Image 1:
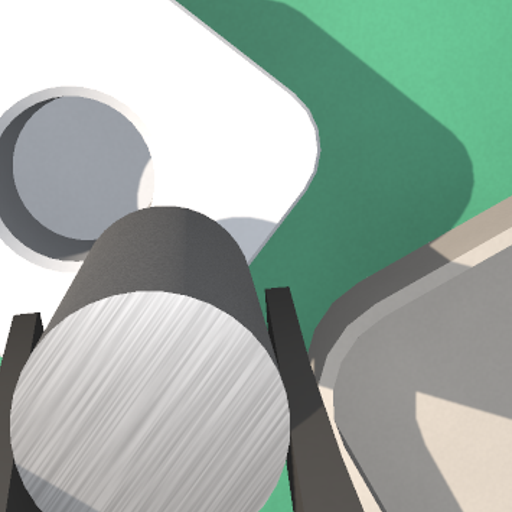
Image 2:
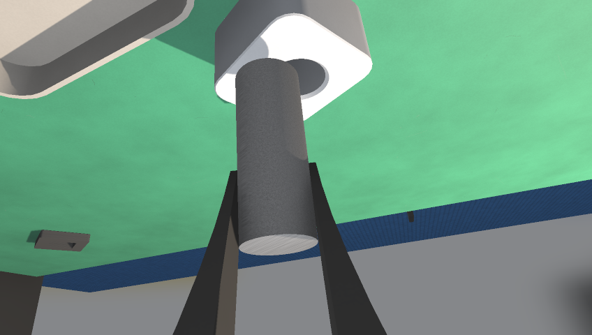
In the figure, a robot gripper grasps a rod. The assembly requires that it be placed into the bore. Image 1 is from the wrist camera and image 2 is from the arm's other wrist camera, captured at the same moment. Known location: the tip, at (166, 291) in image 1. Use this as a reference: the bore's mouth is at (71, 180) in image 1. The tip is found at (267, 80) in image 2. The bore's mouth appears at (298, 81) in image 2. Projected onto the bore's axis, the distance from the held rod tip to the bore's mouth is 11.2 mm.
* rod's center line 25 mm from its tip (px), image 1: (161, 330)
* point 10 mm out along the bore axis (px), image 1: (64, 187)
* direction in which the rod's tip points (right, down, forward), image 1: [-0.03, -0.19, 0.98]
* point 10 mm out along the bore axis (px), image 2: (300, 99)
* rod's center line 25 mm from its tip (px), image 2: (271, 136)
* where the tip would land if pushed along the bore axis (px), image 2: (265, 58)
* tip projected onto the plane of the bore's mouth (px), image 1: (167, 277)
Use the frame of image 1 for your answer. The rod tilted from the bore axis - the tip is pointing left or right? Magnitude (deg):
0 deg
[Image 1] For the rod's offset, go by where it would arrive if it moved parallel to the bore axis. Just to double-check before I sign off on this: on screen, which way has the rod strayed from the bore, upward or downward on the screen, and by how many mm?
Downward, 14.3 mm
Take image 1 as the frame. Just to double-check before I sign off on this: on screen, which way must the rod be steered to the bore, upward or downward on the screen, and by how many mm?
Upward, 14.3 mm
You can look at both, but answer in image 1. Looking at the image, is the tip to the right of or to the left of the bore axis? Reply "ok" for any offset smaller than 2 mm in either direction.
right
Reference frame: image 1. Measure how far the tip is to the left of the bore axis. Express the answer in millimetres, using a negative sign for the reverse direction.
-13.8
